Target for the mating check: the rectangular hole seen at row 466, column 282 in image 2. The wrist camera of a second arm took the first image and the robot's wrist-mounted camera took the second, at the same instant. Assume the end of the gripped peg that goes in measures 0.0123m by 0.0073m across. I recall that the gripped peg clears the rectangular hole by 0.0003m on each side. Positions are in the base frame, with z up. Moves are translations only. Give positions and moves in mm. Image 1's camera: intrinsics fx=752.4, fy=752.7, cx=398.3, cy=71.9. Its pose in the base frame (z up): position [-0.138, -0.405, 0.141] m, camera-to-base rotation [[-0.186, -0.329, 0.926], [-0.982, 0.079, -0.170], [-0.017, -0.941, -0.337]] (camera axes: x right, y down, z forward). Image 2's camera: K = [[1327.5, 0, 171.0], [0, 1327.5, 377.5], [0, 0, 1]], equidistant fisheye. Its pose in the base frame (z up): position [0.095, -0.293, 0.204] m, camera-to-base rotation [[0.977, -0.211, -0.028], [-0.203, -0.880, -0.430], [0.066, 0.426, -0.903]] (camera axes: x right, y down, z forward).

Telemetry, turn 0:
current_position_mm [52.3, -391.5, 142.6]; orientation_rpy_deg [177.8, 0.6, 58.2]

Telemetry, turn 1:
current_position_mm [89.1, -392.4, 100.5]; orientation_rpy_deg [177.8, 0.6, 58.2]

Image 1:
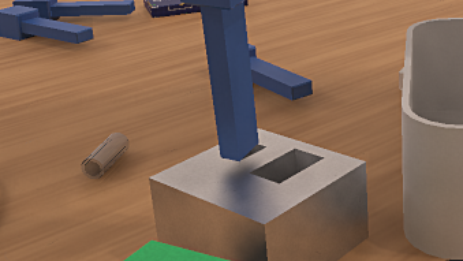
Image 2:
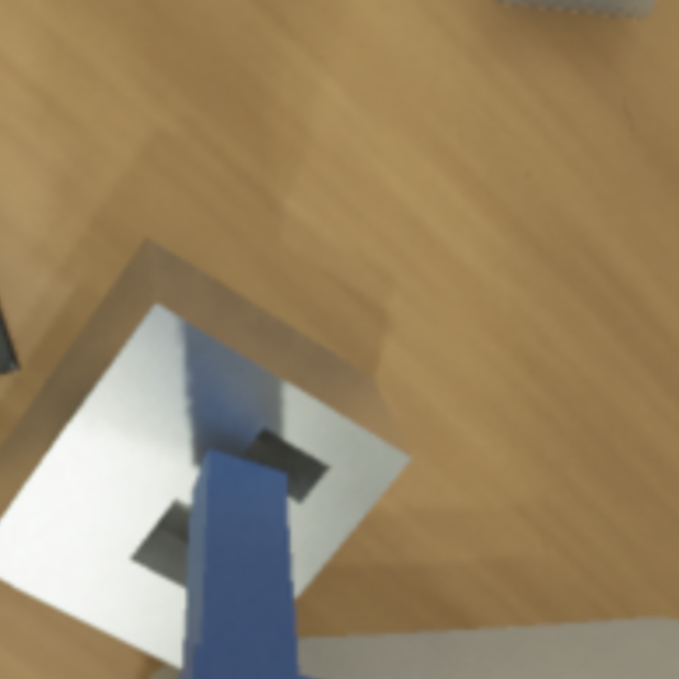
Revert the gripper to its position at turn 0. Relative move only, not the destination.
[-36.8, 0.9, 42.1]
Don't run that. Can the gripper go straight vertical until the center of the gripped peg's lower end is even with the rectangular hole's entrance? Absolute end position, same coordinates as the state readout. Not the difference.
[89.1, -392.4, 97.3]
